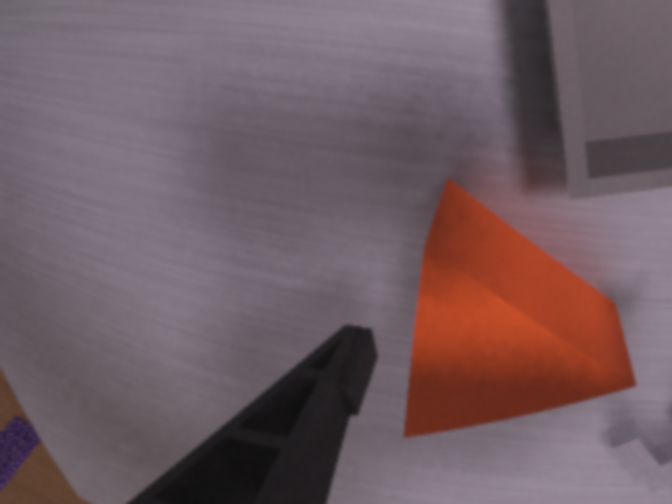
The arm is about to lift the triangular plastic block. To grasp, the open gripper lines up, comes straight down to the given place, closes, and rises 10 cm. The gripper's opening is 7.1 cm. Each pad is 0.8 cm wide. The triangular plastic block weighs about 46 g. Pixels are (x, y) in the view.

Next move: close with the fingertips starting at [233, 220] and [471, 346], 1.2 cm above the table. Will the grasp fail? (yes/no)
yes
